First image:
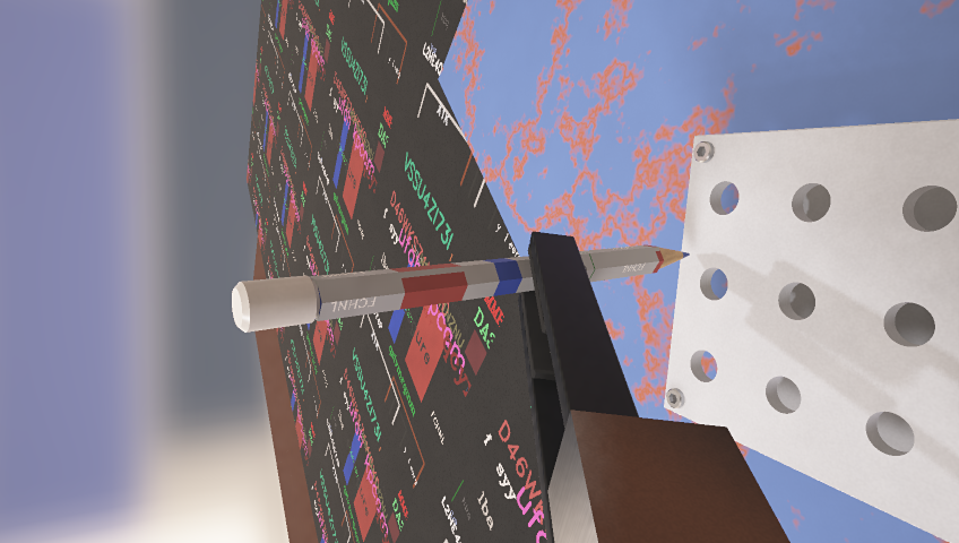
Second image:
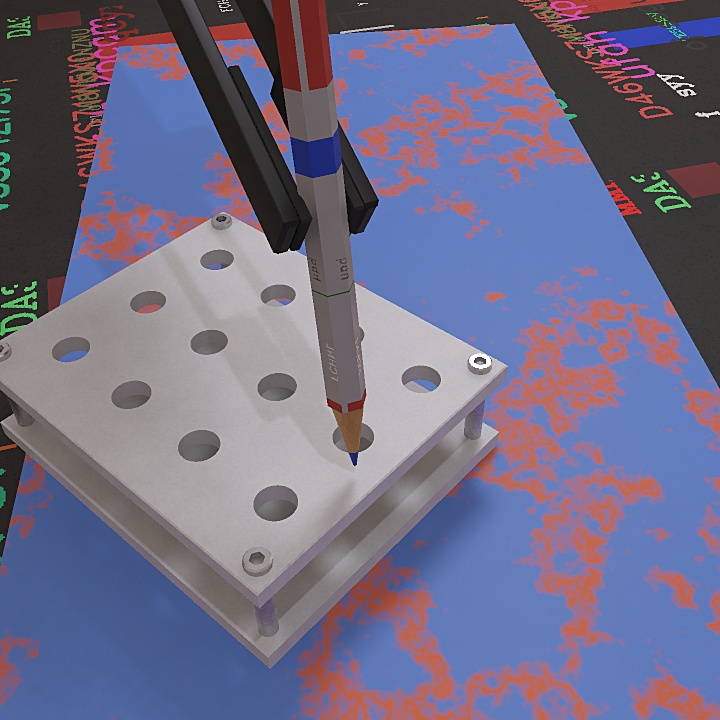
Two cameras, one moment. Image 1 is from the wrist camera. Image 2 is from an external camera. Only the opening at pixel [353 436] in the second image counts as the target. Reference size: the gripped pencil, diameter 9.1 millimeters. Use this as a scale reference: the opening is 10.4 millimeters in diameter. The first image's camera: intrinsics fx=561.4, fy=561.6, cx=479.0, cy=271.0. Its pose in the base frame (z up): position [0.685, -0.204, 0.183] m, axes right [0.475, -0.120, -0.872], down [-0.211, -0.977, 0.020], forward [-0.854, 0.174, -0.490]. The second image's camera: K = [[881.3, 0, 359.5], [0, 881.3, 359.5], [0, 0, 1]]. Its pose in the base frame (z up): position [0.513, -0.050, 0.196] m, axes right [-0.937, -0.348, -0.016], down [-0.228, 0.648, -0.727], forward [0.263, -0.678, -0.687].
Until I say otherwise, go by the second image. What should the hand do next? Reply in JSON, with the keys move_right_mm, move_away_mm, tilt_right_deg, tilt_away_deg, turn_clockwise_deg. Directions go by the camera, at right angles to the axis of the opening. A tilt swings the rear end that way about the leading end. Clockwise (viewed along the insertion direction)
{"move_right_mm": -0.2, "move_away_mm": 11.7, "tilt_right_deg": 4, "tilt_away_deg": -7, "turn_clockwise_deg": 0}
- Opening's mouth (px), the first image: [713, 284]
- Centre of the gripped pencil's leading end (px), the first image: [688, 254]
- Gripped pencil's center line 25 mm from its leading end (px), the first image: [639, 260]
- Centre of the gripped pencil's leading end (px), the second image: [354, 464]
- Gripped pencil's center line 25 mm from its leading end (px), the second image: [344, 380]
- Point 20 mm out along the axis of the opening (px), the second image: [351, 379]
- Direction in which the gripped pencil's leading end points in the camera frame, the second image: [0.09, 0.80, 0.59]
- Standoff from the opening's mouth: 0.0034 m
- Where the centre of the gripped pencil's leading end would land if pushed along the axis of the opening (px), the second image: [355, 473]
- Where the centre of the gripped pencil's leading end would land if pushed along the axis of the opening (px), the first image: [695, 254]
